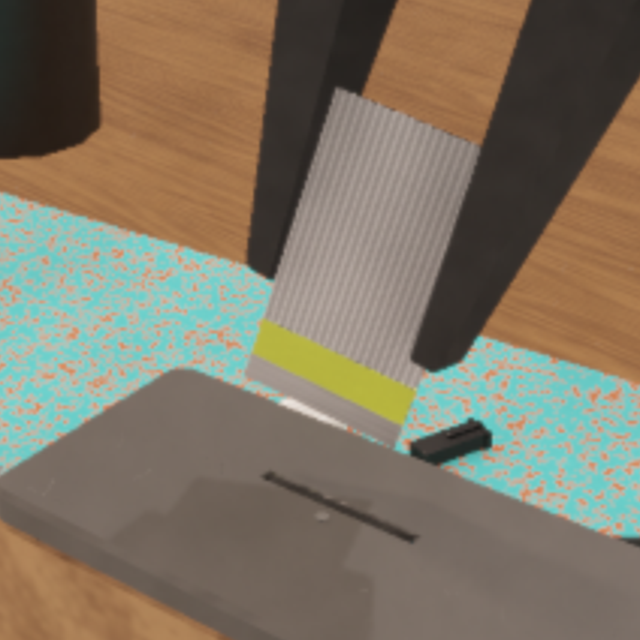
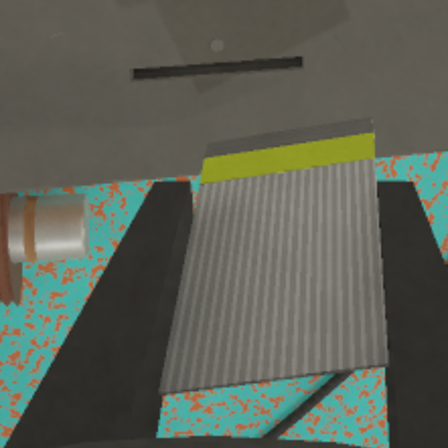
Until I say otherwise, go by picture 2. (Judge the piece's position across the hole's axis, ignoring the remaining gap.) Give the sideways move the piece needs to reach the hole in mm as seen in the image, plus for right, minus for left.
-8.0 mm
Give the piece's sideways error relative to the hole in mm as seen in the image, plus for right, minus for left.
+8.0 mm
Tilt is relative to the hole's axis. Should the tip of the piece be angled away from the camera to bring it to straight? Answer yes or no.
yes
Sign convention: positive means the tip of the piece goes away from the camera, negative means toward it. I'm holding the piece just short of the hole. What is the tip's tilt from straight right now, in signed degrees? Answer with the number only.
-11
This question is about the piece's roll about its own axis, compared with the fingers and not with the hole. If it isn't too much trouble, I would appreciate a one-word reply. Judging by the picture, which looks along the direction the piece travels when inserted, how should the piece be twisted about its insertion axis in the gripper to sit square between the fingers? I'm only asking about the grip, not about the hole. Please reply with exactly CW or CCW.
CW
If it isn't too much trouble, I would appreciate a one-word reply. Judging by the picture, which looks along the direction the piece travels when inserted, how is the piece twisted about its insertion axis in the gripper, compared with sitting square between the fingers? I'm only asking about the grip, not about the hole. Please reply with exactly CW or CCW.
CCW
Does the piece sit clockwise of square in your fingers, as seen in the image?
No
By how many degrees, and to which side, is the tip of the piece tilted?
13° to the right
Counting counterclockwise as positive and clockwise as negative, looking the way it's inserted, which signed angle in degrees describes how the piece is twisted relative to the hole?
11°
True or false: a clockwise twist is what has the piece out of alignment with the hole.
False
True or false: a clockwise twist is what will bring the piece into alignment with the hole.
True
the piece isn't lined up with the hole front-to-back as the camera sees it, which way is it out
back, away from the camera
